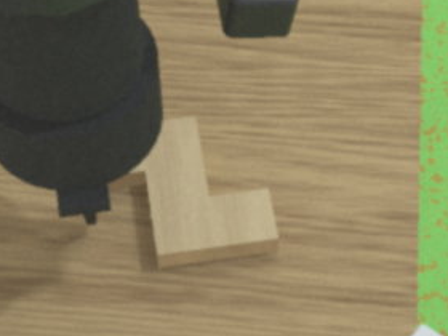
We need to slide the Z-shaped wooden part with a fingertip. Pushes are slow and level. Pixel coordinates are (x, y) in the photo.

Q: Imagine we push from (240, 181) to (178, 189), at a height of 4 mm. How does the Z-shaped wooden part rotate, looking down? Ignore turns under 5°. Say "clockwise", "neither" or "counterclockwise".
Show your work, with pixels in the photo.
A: In the photo, it goes mostly left.
The center of mass is at (177, 190).
The push's line passes through the center of mass.
Pushing left, through the center of mass, slides it with almost no turn.
Answer: neither
